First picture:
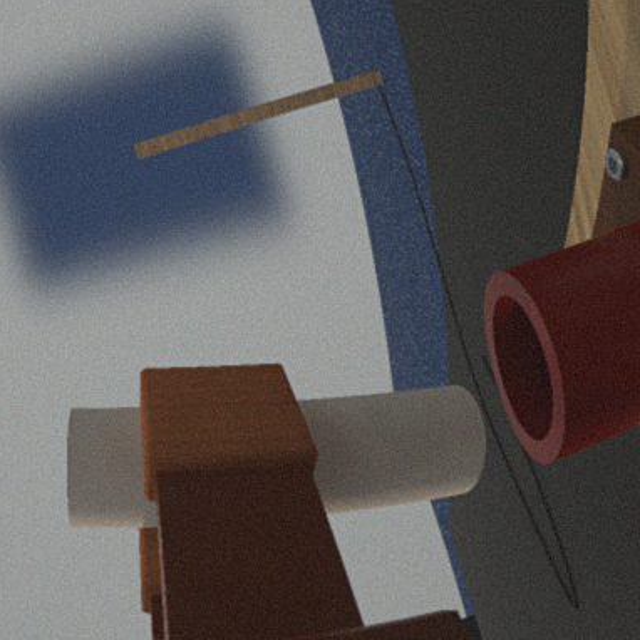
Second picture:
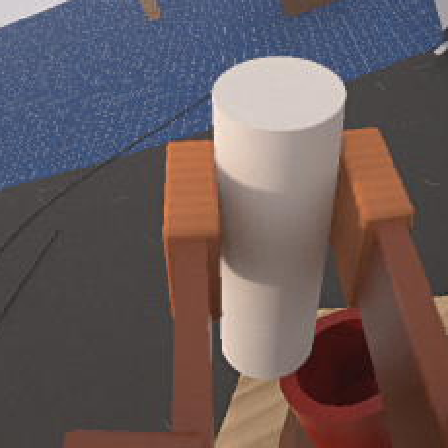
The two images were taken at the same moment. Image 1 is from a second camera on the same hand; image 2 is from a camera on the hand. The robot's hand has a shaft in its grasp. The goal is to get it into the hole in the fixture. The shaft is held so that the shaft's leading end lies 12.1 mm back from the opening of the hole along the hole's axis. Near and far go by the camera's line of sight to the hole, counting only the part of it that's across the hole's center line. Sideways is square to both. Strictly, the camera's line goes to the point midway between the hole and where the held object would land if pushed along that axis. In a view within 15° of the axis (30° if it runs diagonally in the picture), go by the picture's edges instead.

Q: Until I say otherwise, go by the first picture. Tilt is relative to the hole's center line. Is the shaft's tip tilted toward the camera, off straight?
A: No.
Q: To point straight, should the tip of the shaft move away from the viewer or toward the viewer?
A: toward
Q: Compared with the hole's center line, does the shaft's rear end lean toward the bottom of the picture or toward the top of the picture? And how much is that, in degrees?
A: Up, 9 deg
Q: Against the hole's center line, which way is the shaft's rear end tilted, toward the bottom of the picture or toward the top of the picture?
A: Up
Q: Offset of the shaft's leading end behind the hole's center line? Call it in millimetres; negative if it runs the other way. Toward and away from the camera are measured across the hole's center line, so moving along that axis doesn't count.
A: +15.2
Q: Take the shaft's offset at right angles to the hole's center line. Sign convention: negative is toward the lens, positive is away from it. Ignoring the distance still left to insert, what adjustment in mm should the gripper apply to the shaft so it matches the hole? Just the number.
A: -15.2
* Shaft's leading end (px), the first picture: [456, 439]
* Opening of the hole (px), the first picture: [520, 368]
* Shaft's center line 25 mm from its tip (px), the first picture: [343, 454]
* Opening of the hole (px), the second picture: [348, 360]
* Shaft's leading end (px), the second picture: [266, 341]
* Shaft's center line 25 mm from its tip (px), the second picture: [271, 281]
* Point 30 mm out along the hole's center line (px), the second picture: [318, 289]
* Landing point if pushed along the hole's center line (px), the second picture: [281, 367]
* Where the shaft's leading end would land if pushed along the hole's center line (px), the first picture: [510, 421]
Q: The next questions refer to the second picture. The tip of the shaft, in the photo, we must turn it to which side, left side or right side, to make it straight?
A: right
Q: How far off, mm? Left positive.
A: 15.7 mm
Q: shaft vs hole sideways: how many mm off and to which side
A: 15.7 mm, left
